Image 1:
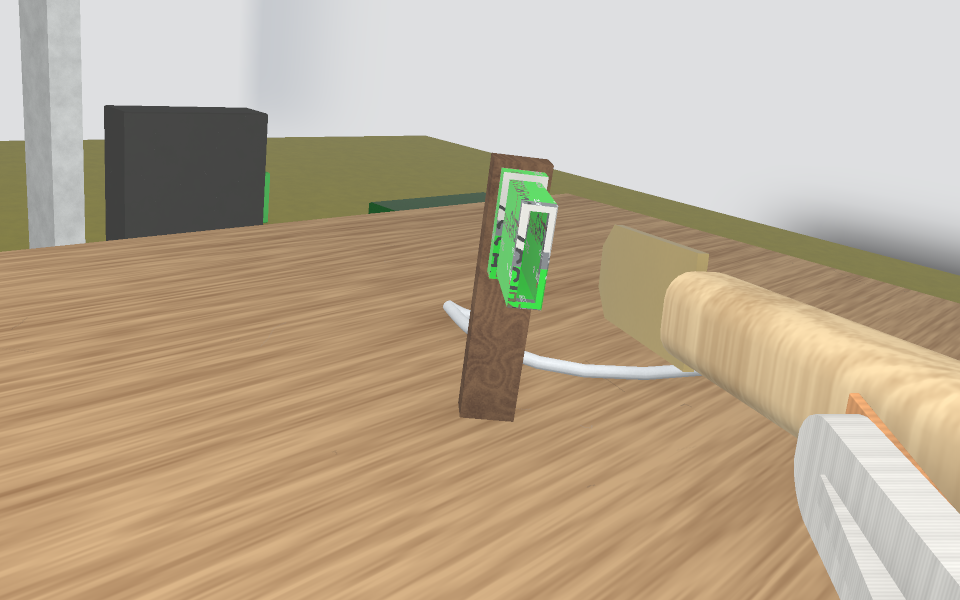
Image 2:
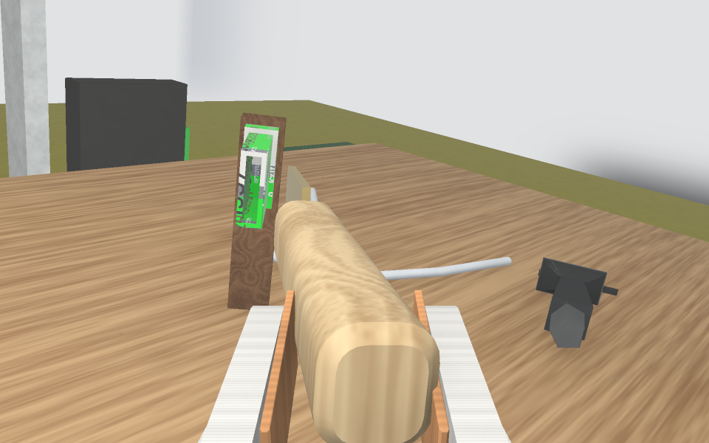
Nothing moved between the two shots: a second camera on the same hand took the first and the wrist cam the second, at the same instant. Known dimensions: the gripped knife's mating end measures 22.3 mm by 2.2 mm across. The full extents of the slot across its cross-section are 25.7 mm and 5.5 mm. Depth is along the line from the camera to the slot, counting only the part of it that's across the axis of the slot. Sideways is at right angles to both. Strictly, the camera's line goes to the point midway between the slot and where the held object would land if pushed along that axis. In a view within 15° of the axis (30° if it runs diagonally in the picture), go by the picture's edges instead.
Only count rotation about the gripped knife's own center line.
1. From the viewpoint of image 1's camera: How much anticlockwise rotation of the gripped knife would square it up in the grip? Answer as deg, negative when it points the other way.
4
